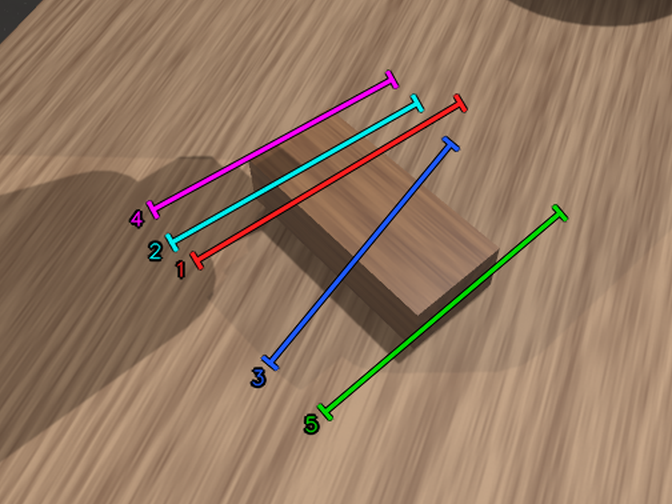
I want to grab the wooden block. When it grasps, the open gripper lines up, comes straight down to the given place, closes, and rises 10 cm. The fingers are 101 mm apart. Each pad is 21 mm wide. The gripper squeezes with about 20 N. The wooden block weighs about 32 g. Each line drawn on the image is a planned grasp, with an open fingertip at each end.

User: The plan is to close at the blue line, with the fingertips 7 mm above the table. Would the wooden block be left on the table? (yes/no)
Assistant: no
